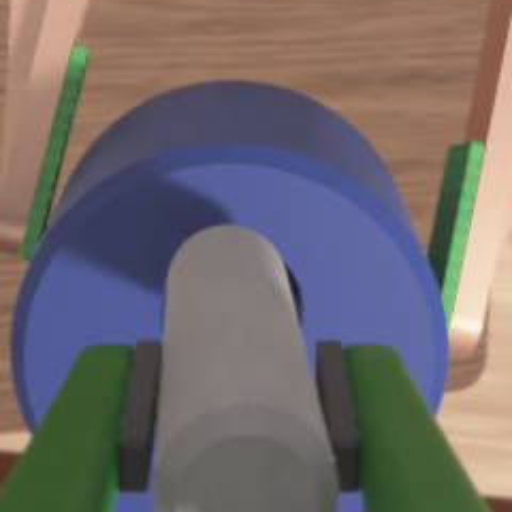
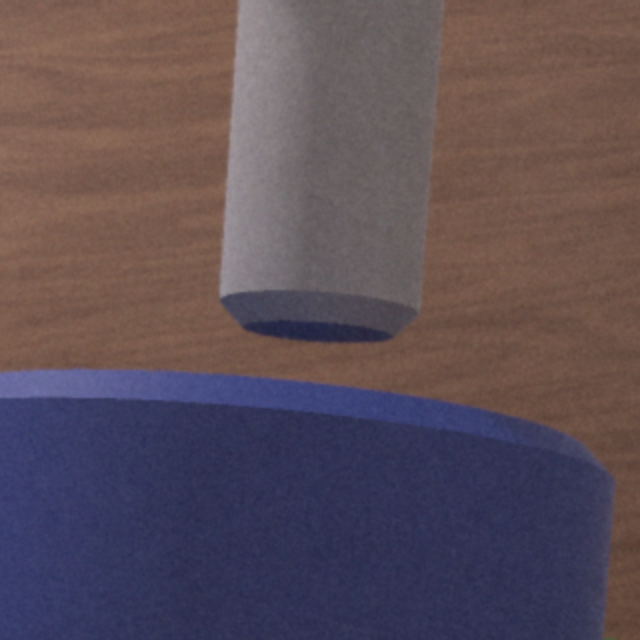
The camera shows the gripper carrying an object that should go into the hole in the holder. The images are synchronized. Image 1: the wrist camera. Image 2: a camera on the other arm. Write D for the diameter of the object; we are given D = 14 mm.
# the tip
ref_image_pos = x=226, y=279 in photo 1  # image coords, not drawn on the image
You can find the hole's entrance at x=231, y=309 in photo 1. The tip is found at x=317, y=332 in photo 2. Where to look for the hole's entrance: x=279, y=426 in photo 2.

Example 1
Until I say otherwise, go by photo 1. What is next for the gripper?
Tilt the object's tail end 4.7° farther from the camera, pivoting on its tip. Shift the object 6 mm farther from the camera. Then slide it straight in.
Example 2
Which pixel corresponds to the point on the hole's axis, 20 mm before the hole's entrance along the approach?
x=230, y=380
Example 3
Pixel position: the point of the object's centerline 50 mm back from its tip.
x=242, y=458
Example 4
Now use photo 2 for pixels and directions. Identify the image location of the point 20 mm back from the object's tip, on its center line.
x=338, y=39
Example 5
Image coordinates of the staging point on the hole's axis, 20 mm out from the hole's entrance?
x=301, y=159
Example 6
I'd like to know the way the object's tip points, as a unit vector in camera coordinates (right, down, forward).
[-0.07, 0.99, 0.08]
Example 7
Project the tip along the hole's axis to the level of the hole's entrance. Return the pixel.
x=310, y=416
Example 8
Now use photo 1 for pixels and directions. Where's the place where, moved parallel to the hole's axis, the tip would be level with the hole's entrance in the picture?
x=227, y=262
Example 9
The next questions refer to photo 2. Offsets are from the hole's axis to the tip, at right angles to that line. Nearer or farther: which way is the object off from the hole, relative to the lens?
Nearer
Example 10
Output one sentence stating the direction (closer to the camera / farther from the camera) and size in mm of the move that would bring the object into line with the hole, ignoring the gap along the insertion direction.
Move it 6 mm farther from the camera.
